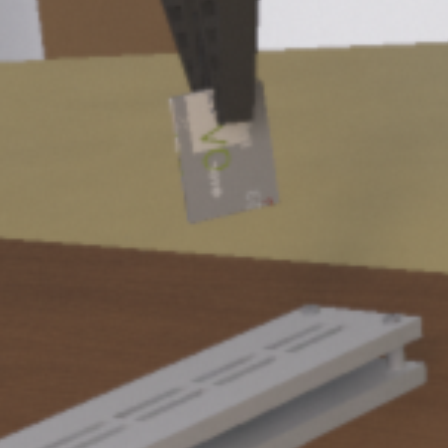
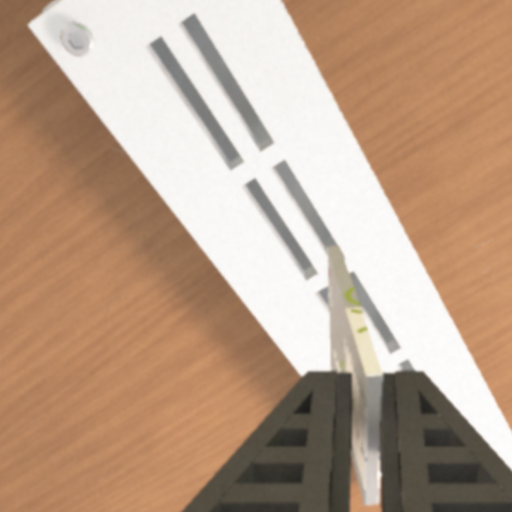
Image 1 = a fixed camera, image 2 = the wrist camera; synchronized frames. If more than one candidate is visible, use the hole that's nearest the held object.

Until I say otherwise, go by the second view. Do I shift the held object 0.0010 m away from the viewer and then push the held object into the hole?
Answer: No. Tilt the held object's rear end 3° toward the viewer, pivoting on its leading end. Twist it 28° anticlockwise, as seen from its rear end. Then make that move, and push it straight in.
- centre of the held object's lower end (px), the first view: (234,212)
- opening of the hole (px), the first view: (248,370)
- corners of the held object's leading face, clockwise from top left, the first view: (187,222), (276,201), (279,203), (191,224)
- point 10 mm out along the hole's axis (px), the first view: (244,332)
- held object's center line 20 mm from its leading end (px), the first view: (223,135)
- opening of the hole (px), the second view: (310,215)
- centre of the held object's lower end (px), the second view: (334,311)
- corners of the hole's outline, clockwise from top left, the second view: (269,167), (285,158), (346,258), (332,266)
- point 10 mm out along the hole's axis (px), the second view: (315,236)
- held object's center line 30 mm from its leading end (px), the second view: (370,435)
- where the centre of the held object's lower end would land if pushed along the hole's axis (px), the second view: (308,211)
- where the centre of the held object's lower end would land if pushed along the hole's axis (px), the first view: (251,369)
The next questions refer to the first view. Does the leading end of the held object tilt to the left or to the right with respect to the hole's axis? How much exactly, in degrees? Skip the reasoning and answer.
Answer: right, 2°
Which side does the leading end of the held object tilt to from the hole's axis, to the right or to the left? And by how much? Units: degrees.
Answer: right, 2°
